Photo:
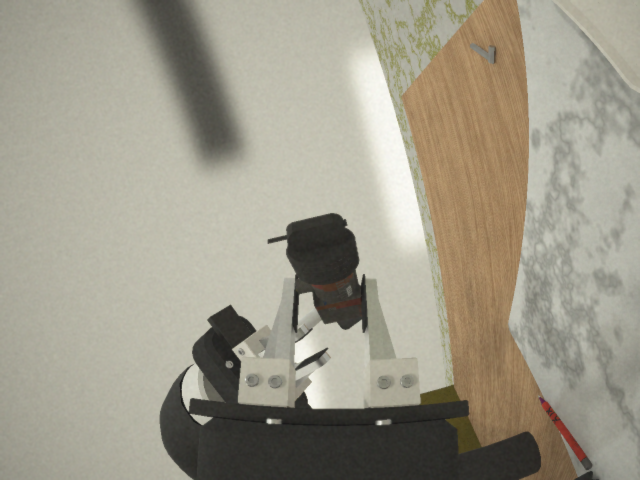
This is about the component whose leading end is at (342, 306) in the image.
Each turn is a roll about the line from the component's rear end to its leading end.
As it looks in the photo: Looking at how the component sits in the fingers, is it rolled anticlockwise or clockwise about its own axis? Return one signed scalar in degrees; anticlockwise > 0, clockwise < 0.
8.7
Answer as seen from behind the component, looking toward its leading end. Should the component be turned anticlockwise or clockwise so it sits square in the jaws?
clockwise
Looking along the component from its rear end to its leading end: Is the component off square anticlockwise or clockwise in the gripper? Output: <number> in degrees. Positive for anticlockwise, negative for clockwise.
8.7
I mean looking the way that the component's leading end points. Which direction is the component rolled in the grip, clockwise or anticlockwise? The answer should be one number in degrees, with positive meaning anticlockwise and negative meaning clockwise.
8.7
